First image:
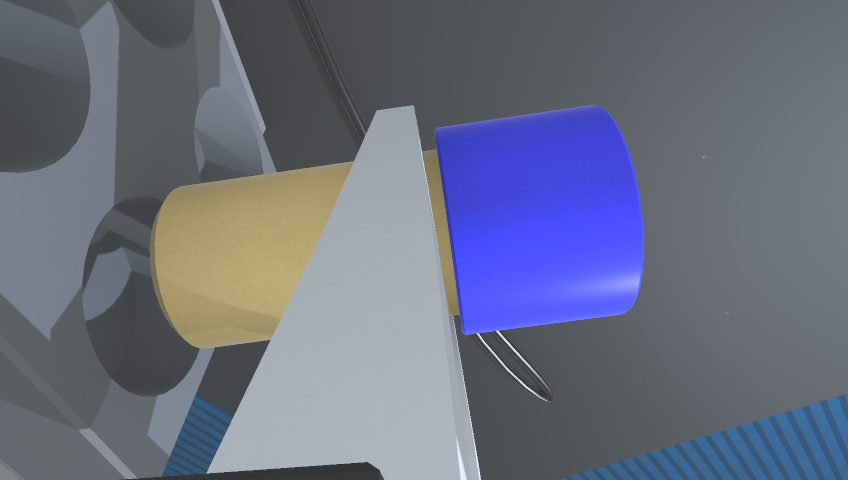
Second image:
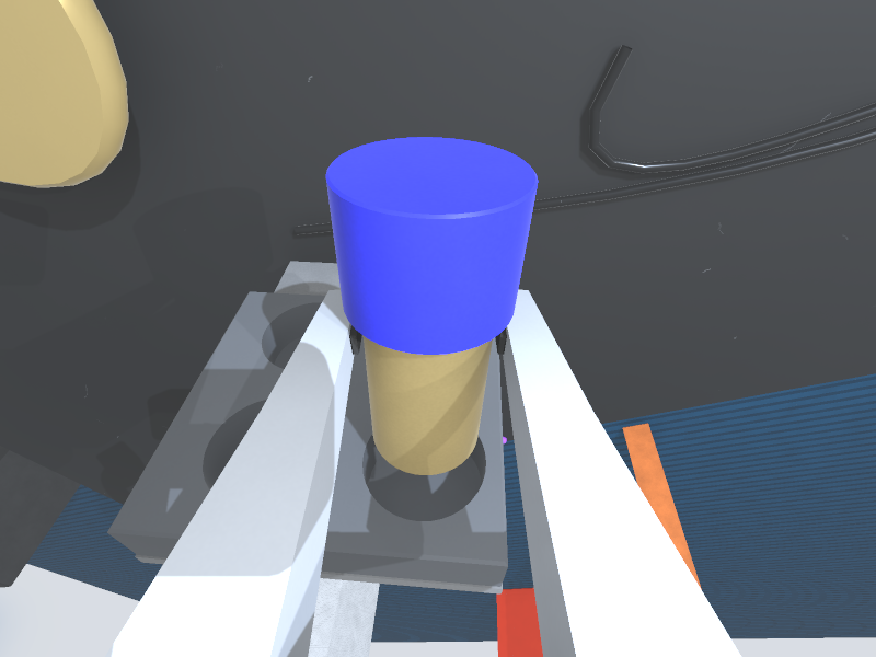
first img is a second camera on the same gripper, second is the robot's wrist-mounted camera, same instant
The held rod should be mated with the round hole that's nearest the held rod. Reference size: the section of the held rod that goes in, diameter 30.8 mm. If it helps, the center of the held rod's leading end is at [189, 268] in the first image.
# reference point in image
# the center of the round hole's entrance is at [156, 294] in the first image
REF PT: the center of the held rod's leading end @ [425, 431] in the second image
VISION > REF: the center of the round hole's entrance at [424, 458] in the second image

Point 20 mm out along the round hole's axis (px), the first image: [260, 283]
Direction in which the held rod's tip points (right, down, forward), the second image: [-0.03, 0.77, 0.63]
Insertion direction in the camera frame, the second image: [0.00, 0.72, 0.69]
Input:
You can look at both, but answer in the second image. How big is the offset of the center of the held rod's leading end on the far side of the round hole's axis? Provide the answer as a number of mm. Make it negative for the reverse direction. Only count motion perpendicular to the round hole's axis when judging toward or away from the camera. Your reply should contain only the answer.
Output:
6
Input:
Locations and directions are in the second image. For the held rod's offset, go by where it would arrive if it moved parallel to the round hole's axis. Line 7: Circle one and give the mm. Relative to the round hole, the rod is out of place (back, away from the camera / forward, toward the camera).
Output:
Back, away from the camera, 6 mm
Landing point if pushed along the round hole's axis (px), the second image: [425, 439]
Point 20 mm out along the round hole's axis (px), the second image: [423, 419]
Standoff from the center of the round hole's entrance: 4 mm
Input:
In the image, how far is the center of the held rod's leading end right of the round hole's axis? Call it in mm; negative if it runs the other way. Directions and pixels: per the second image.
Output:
1
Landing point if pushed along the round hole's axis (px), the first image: [169, 270]
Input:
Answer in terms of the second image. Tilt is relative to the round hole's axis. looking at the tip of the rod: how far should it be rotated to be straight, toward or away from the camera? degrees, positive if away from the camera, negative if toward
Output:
+4°
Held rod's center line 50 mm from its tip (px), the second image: [429, 295]
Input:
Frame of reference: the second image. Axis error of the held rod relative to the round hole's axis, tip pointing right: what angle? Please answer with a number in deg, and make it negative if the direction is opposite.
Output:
-2
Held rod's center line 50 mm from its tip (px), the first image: [450, 231]
